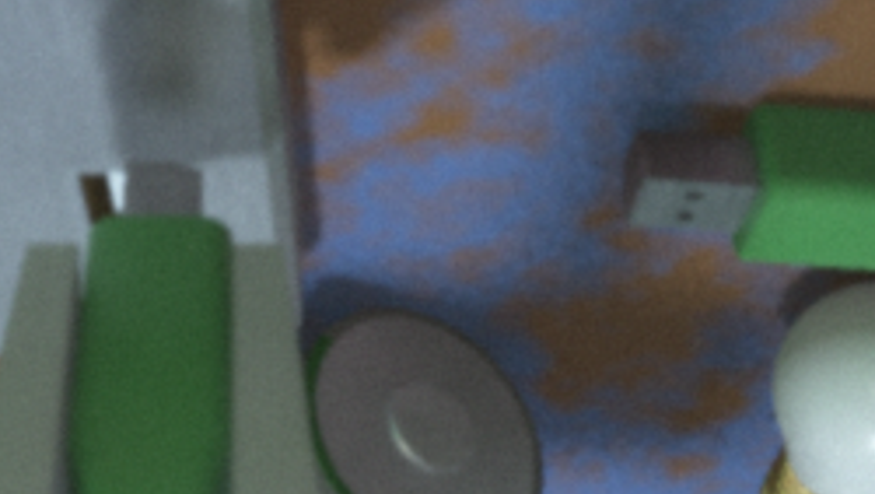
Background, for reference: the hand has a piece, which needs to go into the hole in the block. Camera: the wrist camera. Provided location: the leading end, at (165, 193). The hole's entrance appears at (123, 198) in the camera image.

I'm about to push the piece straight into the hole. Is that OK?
No. Swing the piece's back end 18° away from the viewer, pivoting on its leading end. Roll it 5° anticlockwise, as seen from its back end. Move the piece 0.0041 m to the left and 0.0096 m away from the viewer. Then slide it straight in.

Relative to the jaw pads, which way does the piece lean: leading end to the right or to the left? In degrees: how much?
0°
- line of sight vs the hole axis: 54°
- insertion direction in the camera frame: [0.03, -0.83, 0.56]
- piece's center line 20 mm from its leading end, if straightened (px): (154, 375)
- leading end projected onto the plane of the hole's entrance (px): (168, 143)
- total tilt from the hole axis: 18°
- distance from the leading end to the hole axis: 0.0104 m
